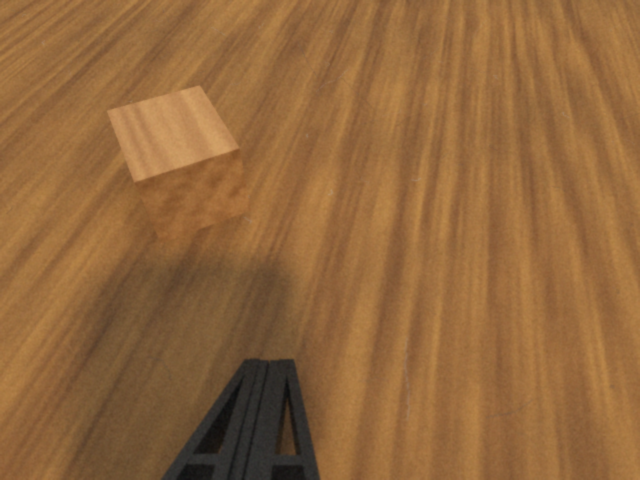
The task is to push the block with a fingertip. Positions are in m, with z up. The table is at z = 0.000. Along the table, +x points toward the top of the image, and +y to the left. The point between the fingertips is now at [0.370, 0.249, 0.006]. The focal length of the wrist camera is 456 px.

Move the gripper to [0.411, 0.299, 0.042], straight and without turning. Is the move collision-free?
Yes.
